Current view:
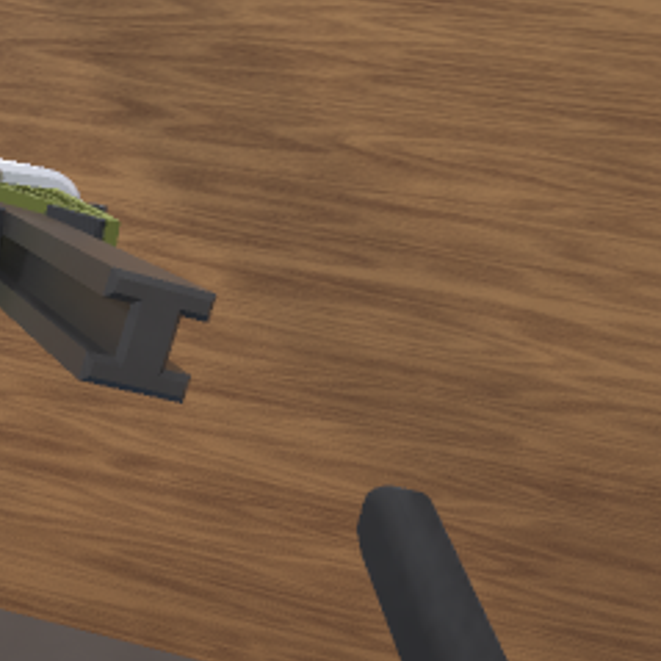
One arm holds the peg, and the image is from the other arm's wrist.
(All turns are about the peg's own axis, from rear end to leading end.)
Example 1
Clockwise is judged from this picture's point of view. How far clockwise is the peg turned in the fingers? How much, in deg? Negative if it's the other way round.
7.8
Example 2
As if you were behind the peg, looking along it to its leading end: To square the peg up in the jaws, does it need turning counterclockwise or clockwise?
Clockwise
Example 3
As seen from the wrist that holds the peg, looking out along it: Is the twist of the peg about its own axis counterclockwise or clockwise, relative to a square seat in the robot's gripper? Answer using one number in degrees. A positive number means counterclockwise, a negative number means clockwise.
7.8
